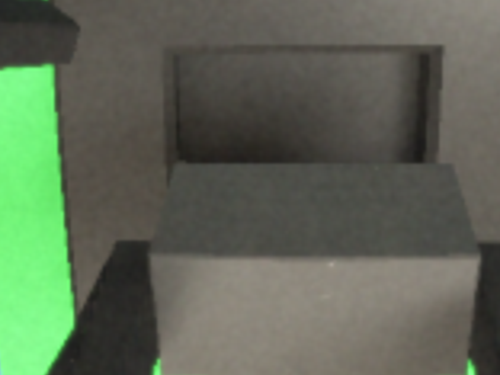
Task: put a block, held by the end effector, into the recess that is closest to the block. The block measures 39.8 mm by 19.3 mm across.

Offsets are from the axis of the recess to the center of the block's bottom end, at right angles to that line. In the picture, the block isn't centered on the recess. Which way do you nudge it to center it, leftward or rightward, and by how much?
Rightward, 1.2 mm
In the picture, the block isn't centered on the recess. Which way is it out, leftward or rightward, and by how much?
Leftward, 1.2 mm
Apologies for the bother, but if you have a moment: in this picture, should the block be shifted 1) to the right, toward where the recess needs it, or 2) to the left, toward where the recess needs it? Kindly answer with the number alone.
1
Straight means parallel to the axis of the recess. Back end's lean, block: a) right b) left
b
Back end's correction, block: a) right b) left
a
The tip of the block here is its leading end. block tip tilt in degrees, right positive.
5
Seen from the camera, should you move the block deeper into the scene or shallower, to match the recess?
Shallower
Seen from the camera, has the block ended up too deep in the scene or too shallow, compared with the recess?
Too deep
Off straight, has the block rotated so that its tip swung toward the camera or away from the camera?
Toward the camera
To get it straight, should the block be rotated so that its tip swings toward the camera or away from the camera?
Away from the camera
